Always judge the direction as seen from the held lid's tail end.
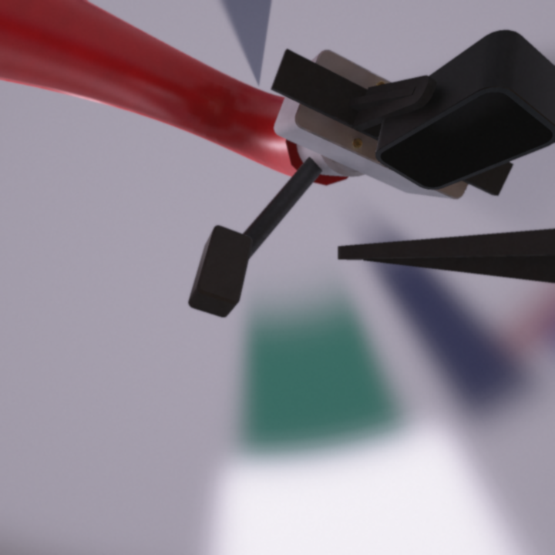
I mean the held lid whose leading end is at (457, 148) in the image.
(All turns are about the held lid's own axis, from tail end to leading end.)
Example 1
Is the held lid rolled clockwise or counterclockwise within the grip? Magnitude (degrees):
counterclockwise, 8.5°
